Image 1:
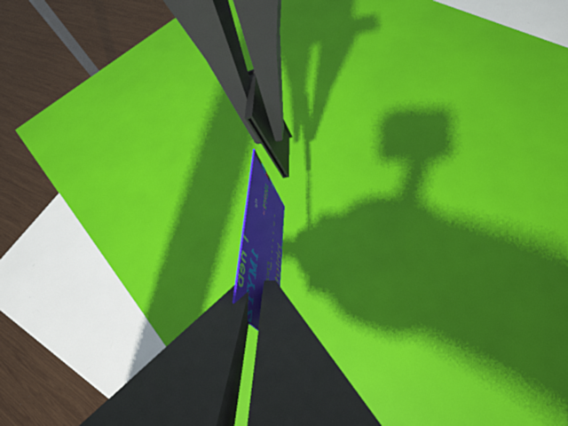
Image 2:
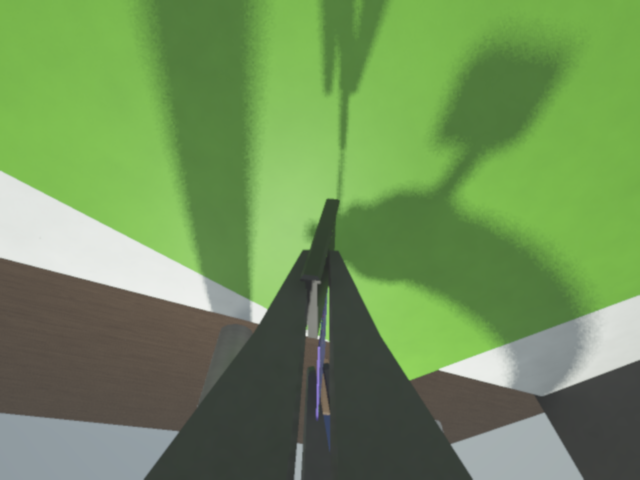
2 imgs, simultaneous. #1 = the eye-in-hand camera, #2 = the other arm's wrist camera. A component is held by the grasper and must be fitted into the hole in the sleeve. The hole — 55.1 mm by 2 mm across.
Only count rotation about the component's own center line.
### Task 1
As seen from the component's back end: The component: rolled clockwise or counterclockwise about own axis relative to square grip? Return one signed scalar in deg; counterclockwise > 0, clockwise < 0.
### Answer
19
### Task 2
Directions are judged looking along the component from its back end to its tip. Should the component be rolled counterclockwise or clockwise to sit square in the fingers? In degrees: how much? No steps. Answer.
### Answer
19° clockwise
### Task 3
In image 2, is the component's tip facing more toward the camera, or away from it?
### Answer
toward
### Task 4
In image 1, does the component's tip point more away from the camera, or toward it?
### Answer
away
